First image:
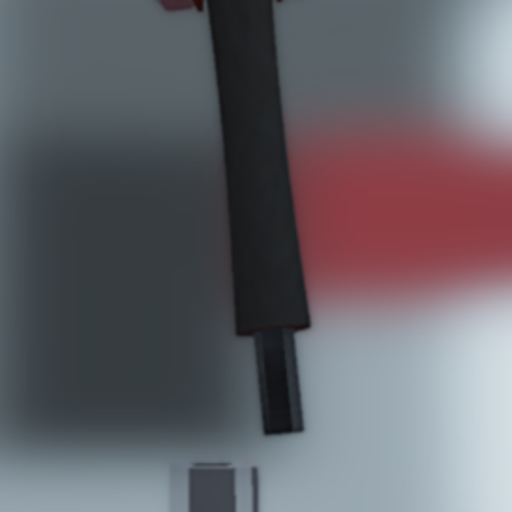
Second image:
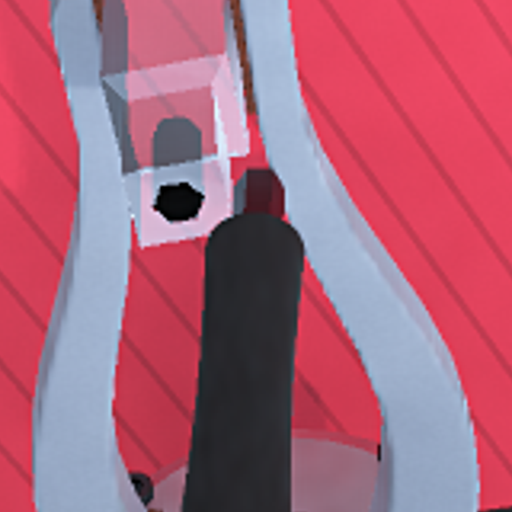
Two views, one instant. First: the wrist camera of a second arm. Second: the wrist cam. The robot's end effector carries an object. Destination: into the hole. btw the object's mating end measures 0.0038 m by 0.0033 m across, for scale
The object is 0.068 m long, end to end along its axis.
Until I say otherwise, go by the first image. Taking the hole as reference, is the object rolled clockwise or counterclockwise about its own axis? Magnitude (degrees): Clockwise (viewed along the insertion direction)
12.5 degrees clockwise
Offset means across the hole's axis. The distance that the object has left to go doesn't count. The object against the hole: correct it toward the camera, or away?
toward the camera
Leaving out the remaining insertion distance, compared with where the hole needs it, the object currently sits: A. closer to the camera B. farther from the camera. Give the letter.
B
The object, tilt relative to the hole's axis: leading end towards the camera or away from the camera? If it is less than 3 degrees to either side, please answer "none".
towards
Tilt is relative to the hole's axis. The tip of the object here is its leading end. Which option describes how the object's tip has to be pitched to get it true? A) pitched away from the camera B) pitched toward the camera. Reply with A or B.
A
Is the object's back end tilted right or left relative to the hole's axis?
left
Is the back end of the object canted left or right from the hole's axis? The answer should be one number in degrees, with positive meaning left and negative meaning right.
4.9
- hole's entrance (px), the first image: (211, 464)
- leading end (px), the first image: (284, 435)
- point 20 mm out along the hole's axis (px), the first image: (209, 229)
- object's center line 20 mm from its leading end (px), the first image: (261, 211)
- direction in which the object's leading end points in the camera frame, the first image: [0.09, 0.99, -0.14]
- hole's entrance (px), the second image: (178, 202)
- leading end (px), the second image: (259, 186)
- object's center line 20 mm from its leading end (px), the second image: (248, 339)
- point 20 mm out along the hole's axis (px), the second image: (184, 379)
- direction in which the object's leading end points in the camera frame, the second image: [0.06, -0.34, 0.94]
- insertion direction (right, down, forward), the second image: [-0.03, -0.44, 0.90]
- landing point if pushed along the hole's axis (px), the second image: (257, 168)
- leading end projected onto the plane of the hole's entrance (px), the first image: (284, 461)
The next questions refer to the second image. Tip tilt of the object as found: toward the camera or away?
As found, the tip is tilted 6.2° away from the camera.
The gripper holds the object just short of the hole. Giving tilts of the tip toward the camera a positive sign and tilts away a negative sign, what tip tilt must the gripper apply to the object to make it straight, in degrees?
+6.2°
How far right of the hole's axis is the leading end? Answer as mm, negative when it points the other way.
6.1
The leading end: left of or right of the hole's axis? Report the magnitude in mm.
6.1 mm right
